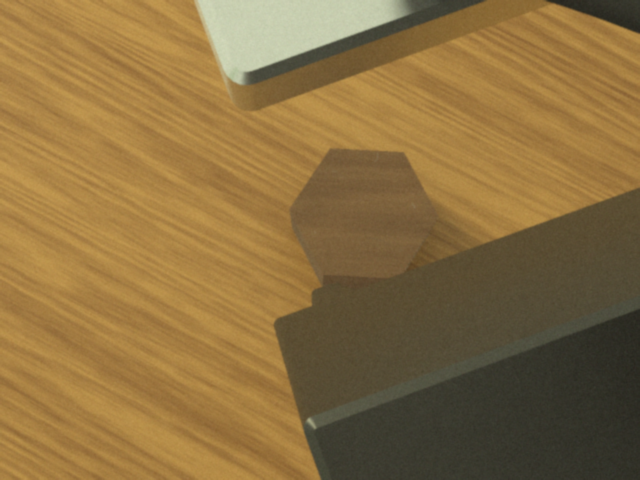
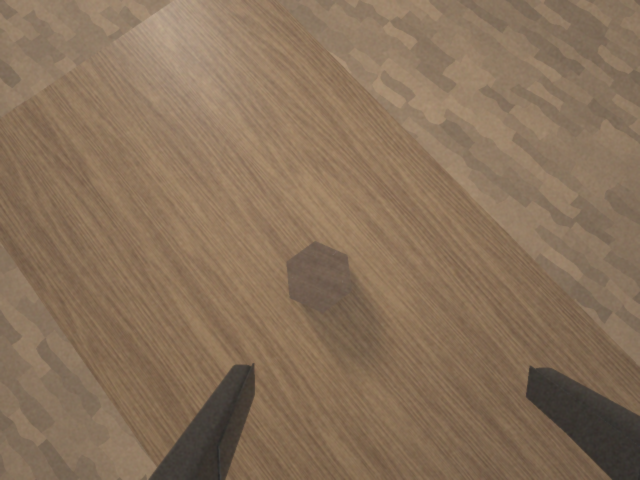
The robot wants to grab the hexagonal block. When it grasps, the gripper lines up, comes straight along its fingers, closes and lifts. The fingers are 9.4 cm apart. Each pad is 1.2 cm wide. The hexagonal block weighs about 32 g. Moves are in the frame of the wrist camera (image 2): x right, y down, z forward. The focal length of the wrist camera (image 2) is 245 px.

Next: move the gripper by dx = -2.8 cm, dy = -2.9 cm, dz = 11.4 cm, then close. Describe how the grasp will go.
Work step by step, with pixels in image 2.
Open fingertips: (257, 263) and (373, 264)
Their height above the table: 0.5 cm
Way in: clear.
The fingers overlap it by 3.0 cm from their tips.
Width at the pads: 4.4 cm
Once gripped, the pads press on it head-on.
Weight: about 32 g
Center of mass: (318, 276)
The pads can hold that.
Answer: It's held firmly, and lifts cleanly.

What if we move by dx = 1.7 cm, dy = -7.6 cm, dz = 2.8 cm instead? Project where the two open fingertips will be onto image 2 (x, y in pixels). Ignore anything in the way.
(308, 178) and (512, 181)

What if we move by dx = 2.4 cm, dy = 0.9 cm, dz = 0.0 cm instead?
(324, 405) and (596, 407)

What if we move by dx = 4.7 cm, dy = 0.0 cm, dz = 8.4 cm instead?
(356, 309) and (492, 310)
